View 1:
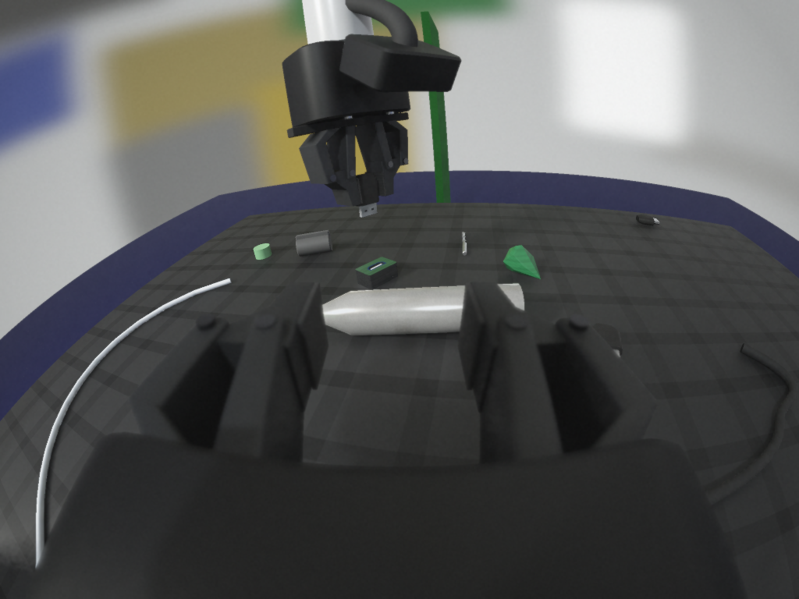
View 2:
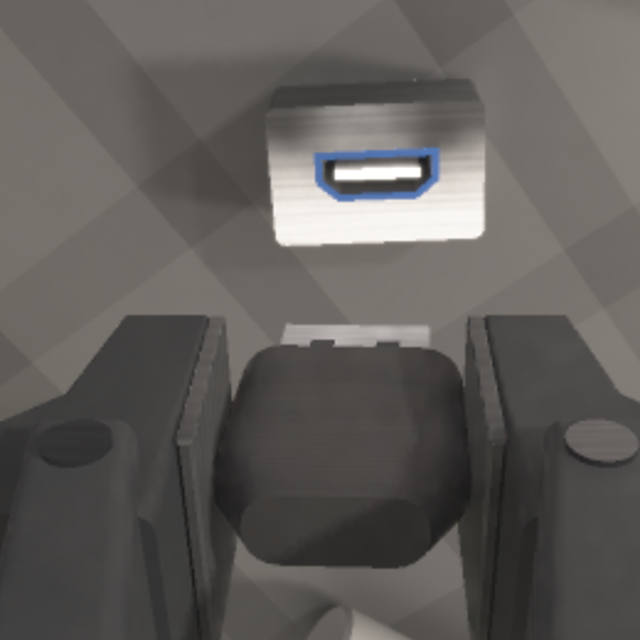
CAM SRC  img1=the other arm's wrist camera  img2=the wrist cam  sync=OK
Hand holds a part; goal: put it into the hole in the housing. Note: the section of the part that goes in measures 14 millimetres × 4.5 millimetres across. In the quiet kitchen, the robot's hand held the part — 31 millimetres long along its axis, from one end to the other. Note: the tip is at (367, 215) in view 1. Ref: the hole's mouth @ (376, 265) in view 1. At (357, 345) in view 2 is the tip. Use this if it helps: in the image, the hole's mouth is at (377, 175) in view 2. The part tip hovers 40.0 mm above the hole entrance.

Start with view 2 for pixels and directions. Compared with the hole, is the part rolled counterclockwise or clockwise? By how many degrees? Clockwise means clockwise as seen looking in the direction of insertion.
clockwise, 2 deg
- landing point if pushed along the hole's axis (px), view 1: (374, 263)
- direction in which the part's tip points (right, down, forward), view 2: [0.04, -0.46, 0.89]
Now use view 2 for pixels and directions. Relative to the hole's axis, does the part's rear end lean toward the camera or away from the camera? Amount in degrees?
toward, 1 deg
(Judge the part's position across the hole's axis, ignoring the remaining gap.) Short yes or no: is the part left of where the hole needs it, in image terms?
Yes
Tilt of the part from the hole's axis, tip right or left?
right
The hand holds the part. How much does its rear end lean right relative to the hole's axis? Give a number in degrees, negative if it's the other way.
-2
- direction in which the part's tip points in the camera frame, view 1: [0.05, 0.86, 0.51]
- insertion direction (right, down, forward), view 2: [0.00, -0.48, 0.88]
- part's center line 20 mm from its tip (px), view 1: (365, 188)
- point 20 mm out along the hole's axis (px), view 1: (372, 241)
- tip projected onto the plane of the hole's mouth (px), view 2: (361, 208)
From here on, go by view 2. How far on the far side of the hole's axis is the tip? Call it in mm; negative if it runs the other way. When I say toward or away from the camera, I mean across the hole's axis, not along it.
4.5
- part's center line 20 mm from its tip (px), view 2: (344, 451)
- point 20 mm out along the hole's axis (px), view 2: (378, 229)
